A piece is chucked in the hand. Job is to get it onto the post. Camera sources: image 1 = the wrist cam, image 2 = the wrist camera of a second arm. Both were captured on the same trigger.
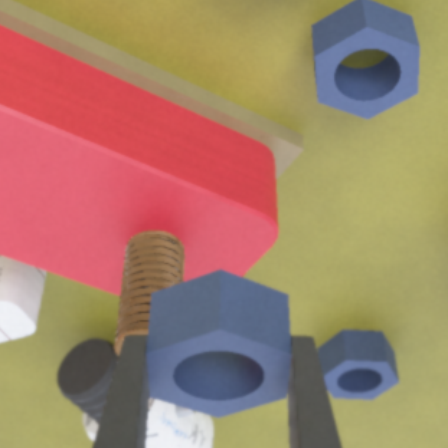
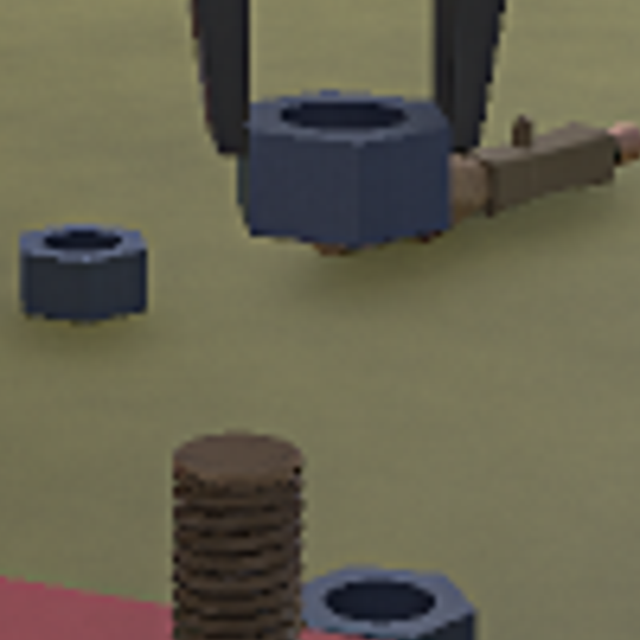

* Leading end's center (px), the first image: (219, 315)
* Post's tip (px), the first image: (147, 350)
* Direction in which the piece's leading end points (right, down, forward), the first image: [-0.02, -0.70, 0.71]
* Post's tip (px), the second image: (238, 453)
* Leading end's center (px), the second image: (342, 218)
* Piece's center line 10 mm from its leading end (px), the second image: (343, 117)
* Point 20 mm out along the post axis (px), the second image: (239, 234)
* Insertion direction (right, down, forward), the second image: [-0.02, 0.96, 0.26]
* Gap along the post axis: 13.2 mm
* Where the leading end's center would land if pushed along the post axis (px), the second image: (340, 349)
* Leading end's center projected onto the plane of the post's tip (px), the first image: (220, 245)

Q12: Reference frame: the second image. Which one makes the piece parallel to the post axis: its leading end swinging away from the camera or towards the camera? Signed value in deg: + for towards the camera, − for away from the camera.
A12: 0

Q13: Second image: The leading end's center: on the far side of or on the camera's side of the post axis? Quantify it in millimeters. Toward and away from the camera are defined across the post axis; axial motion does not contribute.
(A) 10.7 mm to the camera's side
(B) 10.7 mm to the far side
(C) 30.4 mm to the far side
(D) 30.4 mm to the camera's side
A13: C

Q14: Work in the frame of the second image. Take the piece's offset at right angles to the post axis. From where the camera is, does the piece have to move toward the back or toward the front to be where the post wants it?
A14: front

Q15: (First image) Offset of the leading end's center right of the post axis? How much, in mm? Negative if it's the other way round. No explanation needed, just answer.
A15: 11.3

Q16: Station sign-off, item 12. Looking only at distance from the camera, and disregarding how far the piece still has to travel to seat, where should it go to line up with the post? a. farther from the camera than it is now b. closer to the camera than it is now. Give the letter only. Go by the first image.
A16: a
